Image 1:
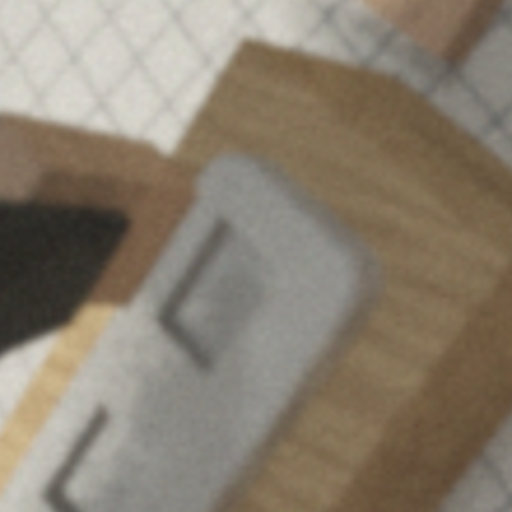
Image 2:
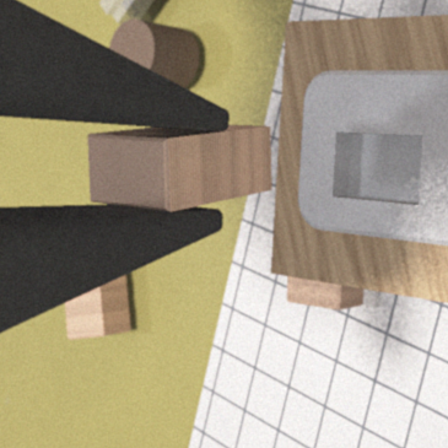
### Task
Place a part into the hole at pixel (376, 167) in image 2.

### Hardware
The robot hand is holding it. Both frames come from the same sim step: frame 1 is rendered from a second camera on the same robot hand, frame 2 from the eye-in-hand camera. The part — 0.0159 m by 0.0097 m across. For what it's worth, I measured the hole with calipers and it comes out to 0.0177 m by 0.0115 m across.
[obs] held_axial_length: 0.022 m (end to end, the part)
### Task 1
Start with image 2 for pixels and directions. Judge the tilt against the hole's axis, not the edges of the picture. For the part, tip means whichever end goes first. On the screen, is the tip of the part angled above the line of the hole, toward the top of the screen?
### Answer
Yes
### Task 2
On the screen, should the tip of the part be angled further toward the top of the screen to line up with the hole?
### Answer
No
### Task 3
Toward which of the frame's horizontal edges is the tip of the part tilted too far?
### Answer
Toward the top edge
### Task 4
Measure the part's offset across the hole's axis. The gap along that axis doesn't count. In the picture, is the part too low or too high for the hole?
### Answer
It's too high in the picture.
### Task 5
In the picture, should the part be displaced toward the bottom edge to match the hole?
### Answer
Yes
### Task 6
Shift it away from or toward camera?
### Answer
Toward
